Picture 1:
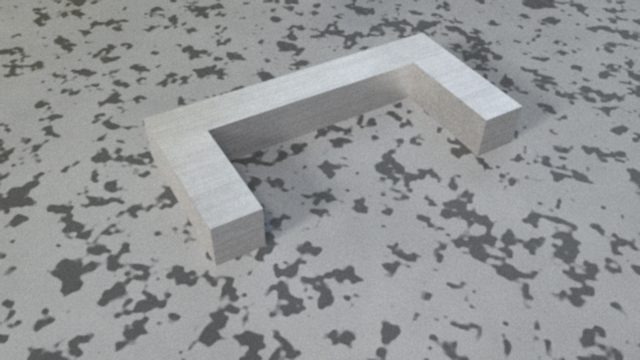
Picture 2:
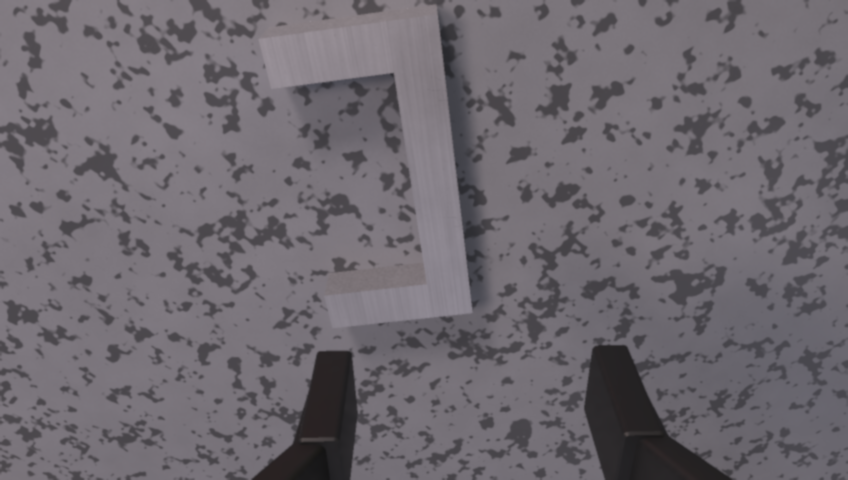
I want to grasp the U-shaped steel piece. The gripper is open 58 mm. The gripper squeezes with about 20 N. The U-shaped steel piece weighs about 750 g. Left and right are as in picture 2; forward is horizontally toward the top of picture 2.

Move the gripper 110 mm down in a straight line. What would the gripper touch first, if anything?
Nothing
